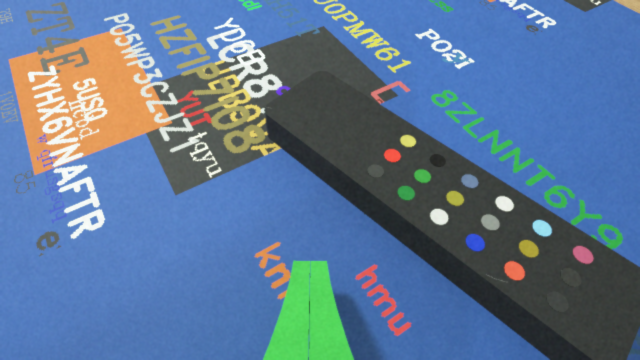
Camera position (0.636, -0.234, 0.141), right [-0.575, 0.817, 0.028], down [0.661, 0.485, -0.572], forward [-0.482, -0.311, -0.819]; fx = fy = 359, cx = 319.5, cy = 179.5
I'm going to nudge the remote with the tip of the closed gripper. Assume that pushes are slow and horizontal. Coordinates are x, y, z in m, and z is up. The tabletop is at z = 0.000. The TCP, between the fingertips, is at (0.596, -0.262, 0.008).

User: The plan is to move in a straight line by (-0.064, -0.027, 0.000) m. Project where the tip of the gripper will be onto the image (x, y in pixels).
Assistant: (341, 142)

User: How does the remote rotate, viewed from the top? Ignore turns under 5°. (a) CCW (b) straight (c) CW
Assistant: c
